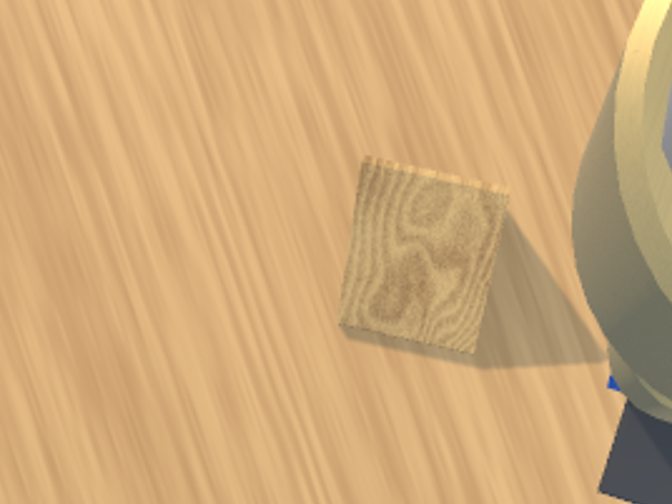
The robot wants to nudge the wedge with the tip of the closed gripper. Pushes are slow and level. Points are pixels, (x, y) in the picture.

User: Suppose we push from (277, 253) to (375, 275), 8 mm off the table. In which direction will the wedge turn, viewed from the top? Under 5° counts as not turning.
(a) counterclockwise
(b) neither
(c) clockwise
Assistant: a
